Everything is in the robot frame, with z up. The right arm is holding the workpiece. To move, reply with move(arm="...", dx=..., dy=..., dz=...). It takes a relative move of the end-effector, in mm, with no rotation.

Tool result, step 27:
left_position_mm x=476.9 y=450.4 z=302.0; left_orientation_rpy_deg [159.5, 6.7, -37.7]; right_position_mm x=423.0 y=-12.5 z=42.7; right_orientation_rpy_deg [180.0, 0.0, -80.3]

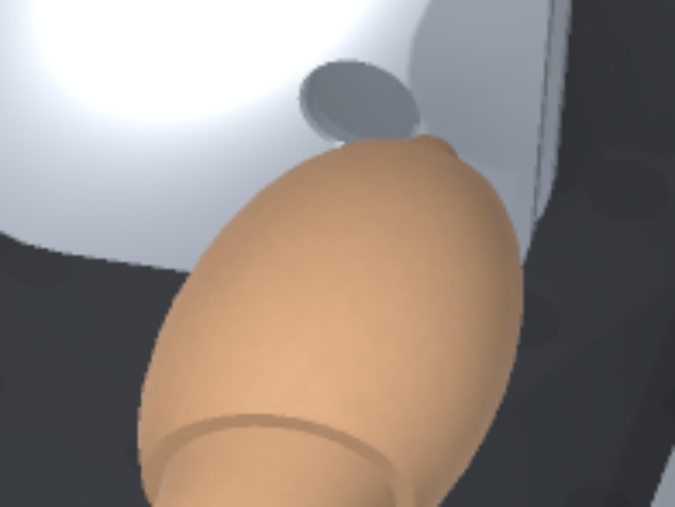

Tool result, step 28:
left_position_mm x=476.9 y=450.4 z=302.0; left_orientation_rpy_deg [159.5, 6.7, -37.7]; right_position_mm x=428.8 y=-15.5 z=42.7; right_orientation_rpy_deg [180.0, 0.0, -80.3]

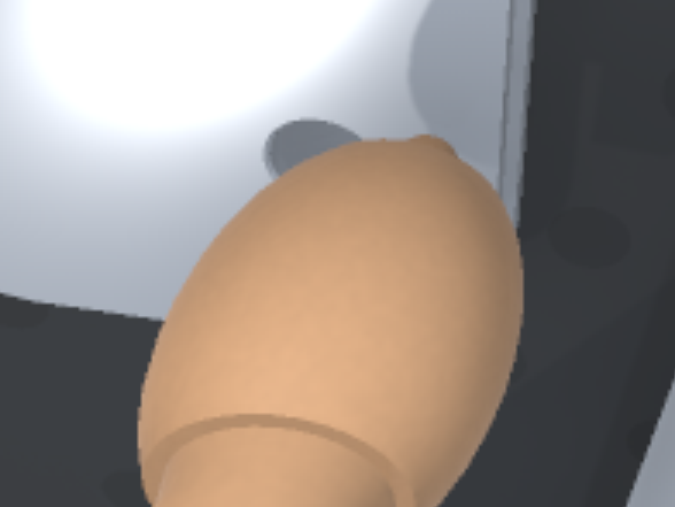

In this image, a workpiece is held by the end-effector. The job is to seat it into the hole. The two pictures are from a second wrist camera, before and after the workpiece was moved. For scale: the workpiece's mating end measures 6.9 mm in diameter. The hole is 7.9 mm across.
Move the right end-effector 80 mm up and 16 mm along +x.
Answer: move(arm="right", dx=16.0, dy=0.0, dz=80.0)

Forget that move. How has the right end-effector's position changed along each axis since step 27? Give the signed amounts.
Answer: x=5.8 y=-3.0 z=0.0
